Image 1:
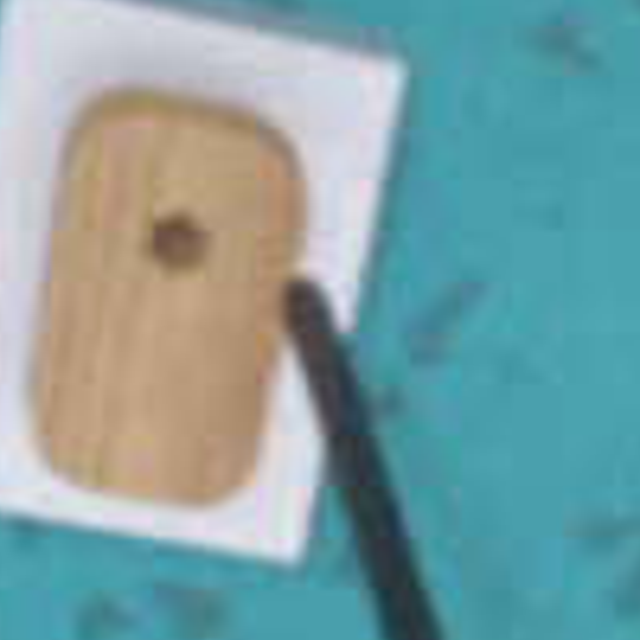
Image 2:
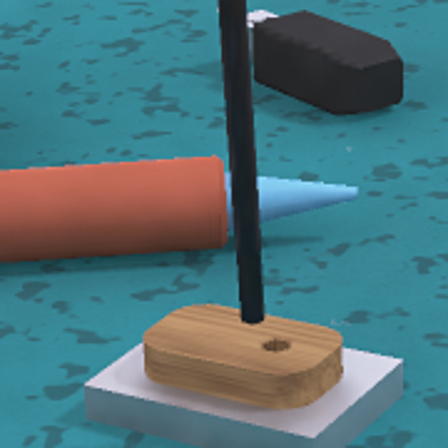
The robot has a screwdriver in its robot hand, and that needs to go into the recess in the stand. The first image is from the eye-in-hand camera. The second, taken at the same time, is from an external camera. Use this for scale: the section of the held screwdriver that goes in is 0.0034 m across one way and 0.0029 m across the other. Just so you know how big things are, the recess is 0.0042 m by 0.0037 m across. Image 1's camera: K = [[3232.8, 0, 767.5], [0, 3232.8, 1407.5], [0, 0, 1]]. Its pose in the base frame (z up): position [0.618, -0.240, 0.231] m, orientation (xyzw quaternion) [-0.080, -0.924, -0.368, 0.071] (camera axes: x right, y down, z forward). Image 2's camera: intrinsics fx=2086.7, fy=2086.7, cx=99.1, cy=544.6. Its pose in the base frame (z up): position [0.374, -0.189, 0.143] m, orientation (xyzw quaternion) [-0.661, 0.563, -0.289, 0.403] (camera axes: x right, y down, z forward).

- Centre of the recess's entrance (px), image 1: (178, 244)
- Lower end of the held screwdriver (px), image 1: (303, 297)
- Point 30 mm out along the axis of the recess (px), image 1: (208, 456)
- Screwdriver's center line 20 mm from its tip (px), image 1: (349, 441)
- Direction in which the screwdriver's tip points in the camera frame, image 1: [-0.24, -0.67, 0.70]
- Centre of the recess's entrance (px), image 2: (276, 344)
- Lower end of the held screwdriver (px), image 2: (253, 319)
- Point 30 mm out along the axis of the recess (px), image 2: (269, 128)
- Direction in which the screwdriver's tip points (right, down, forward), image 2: [0.10, 0.83, 0.54]
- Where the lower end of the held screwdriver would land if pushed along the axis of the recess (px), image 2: (255, 368)
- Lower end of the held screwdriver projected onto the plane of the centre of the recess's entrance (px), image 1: (294, 252)
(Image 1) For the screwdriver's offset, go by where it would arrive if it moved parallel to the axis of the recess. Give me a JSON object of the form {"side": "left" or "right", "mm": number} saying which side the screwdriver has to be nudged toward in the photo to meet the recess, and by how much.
{"side": "left", "mm": 7.3}
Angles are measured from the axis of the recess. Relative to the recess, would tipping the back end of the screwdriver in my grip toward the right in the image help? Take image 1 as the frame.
No
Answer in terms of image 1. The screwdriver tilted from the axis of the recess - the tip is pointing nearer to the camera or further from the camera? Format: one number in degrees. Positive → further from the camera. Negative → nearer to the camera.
-1
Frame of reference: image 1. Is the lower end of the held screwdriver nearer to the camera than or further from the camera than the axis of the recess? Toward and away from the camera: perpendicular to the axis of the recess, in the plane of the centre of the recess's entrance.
Further
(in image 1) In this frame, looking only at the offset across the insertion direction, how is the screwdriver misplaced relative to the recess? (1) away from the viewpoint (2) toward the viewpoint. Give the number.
1
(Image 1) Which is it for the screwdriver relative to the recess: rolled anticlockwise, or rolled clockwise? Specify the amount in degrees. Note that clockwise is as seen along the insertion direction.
Can't tell exactly from this view: probably between 23 deg clockwise and 6 deg anticlockwise. A closer look or another angle would help.
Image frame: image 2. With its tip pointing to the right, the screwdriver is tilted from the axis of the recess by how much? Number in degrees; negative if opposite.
1
